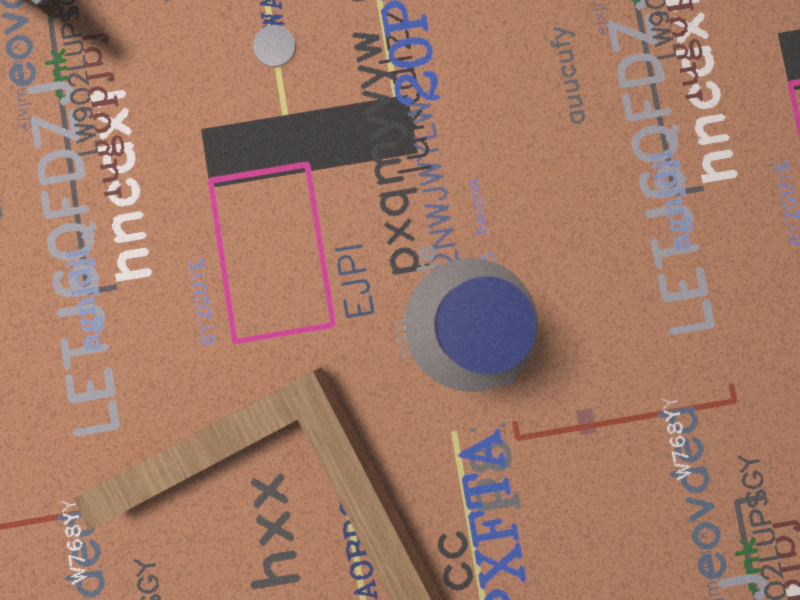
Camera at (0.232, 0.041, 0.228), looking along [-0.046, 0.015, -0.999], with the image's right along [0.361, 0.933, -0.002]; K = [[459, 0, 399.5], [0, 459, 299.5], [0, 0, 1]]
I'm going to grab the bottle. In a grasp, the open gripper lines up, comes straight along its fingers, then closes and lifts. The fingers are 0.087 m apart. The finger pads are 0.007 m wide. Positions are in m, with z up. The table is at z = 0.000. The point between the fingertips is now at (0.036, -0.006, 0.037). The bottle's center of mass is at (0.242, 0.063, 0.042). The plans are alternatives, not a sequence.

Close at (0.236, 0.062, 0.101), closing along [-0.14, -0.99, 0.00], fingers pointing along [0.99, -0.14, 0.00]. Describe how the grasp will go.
It slips out as the fingers close.

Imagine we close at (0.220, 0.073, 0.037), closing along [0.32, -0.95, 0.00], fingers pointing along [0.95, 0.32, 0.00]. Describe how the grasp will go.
A finger catches its edge, and pushes it aside.
